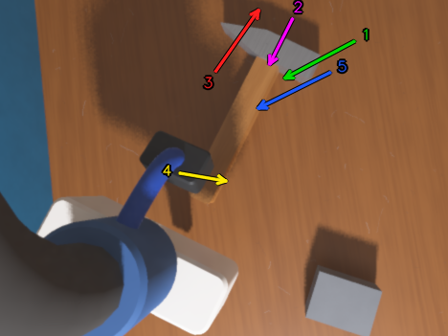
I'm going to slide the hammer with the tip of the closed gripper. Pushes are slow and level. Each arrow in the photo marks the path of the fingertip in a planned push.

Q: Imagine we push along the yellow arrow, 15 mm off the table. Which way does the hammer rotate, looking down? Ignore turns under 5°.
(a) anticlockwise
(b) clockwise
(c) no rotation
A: a

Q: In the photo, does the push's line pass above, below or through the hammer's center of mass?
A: Below it

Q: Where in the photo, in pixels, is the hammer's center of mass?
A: (273, 60)

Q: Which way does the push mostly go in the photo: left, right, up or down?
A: right

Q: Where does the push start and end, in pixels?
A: From (179, 173) to (225, 180)
